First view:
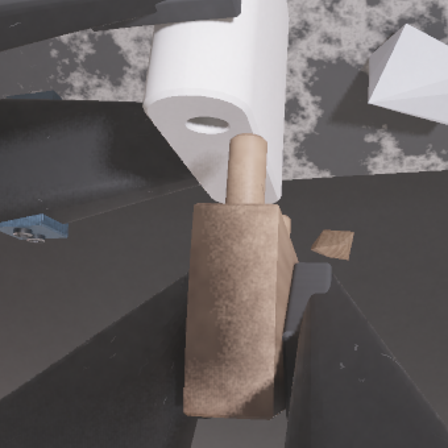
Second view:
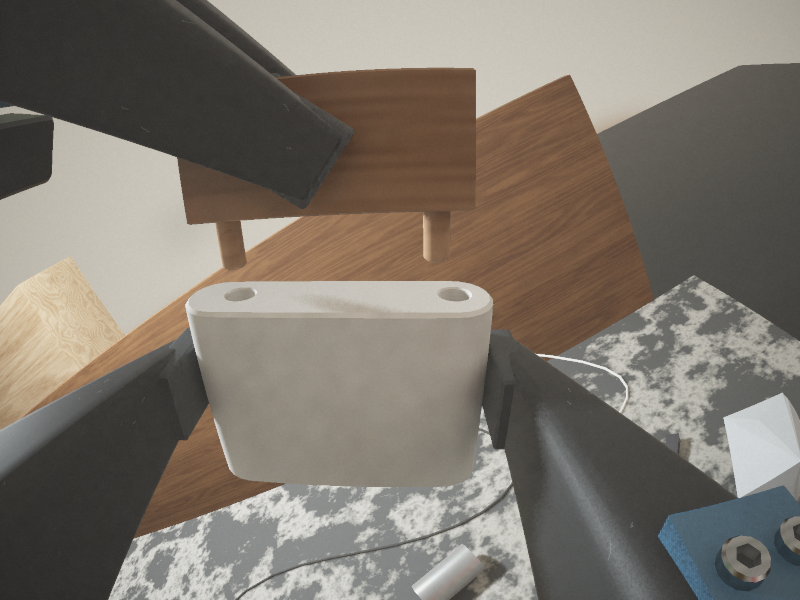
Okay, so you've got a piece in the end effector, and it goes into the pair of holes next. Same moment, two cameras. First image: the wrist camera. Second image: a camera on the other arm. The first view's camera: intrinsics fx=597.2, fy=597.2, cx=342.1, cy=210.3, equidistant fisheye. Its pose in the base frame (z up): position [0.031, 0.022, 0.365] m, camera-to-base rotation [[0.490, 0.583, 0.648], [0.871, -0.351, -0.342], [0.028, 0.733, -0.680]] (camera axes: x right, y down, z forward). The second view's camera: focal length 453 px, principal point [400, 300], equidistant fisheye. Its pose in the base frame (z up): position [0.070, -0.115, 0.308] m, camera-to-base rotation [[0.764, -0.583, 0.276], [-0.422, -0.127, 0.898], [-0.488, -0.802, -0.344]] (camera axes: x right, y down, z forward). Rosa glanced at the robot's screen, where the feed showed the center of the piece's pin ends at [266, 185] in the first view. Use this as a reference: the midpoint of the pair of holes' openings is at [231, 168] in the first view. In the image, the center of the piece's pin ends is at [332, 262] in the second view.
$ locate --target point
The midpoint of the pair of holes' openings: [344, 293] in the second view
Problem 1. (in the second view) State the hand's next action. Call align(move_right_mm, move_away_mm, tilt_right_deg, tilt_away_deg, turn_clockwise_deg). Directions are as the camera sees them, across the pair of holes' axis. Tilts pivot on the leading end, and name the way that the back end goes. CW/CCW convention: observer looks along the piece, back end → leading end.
align(2.1, -7.4, 2, 0, 0)
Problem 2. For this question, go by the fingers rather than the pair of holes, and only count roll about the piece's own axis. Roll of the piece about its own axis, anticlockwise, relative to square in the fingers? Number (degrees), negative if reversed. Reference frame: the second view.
0
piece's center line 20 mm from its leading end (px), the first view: [261, 297]
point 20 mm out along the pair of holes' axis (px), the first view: [226, 276]
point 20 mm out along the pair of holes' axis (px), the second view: [339, 193]
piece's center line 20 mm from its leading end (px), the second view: [324, 167]
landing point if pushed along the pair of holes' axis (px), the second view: [333, 280]
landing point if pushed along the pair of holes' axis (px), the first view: [267, 163]
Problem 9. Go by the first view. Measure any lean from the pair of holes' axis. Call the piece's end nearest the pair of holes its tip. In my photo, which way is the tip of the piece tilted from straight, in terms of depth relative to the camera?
Away from the camera
